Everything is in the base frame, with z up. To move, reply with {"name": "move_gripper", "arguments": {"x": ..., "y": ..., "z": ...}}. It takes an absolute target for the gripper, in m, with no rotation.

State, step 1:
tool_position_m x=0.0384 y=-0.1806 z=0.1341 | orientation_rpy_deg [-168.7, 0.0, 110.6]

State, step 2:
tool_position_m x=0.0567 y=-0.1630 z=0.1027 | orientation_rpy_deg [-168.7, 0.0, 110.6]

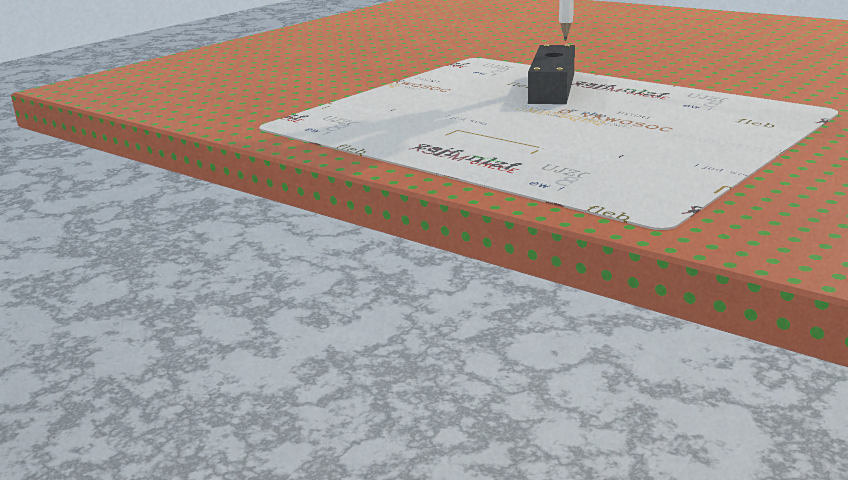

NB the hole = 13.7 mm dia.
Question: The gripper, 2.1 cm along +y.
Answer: {"name": "move_gripper", "arguments": {"x": 0.0567, "y": -0.1420, "z": 0.1027}}
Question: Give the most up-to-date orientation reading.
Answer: [-168.7, 0.0, 110.6]
